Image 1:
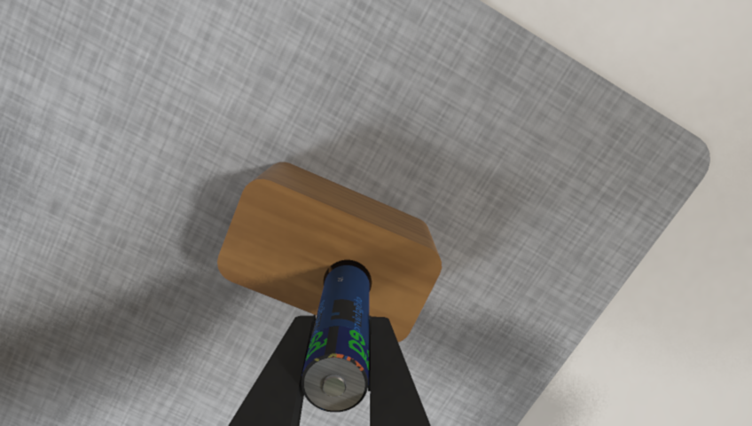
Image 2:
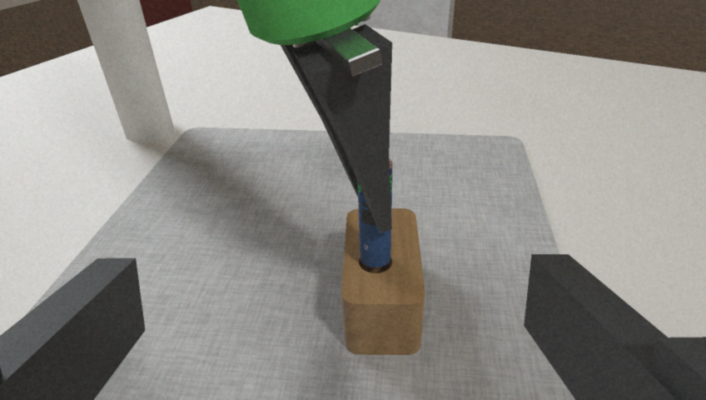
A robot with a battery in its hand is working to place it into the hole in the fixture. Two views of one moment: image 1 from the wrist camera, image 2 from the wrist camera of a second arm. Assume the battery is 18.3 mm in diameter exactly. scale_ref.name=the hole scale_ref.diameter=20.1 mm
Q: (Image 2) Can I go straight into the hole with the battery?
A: Yes. It's lined up and straight, so guide it straight in.
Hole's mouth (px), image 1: (347, 282)
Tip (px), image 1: (347, 286)
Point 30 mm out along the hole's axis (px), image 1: (342, 316)
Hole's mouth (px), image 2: (375, 261)
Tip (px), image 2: (375, 257)
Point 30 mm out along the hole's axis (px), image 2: (375, 221)
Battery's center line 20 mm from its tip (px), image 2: (375, 230)
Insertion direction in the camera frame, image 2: [0.03, 0.81, 0.58]
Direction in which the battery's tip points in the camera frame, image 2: [0.03, 0.81, 0.59]
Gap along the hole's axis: 3.6 mm
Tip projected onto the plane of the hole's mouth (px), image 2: (375, 261)
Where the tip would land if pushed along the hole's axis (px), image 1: (347, 282)
